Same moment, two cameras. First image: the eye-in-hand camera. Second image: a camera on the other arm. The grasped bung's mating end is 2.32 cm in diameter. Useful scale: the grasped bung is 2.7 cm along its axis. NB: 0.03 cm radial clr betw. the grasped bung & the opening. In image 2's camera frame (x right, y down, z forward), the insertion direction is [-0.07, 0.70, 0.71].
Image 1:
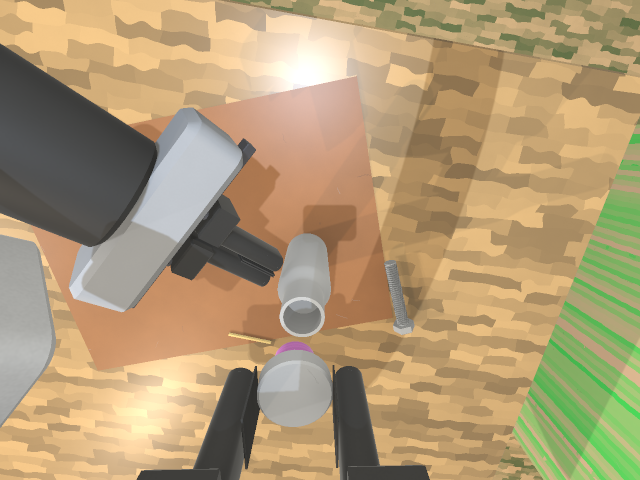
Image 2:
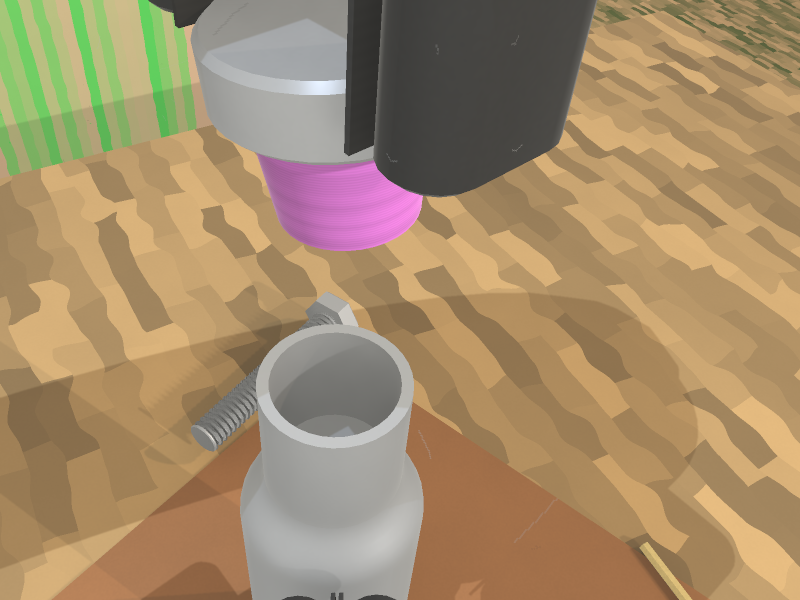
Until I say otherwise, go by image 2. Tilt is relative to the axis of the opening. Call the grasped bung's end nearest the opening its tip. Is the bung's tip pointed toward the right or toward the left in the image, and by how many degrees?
Toward the right, 5.7°

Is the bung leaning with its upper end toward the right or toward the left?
Its upper end is leaning toward the left.

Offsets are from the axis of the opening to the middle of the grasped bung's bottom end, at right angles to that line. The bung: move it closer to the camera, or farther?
Farther

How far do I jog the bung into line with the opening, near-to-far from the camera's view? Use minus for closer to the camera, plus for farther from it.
+1.8 mm

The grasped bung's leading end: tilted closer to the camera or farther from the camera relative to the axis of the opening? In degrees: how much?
0.9° closer

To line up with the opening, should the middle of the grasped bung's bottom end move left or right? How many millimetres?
1.3 mm left

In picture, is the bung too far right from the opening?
Yes
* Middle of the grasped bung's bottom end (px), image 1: (294, 359)
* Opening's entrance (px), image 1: (302, 317)
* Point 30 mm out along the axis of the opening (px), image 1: (300, 346)
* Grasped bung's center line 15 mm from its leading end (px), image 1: (295, 378)
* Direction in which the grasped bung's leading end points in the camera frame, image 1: [-0.09, -0.22, 0.97]
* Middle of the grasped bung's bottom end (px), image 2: (349, 203)
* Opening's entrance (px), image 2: (335, 381)
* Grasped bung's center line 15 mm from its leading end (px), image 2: (340, 107)
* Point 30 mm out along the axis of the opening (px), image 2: (338, 257)
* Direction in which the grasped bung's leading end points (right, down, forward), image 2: [0.03, 0.71, 0.70]
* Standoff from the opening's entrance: 41.6 mm
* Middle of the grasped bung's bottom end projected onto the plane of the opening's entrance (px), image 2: (342, 389)
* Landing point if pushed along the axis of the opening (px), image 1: (298, 317)

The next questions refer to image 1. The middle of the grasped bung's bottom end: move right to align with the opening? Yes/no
Yes
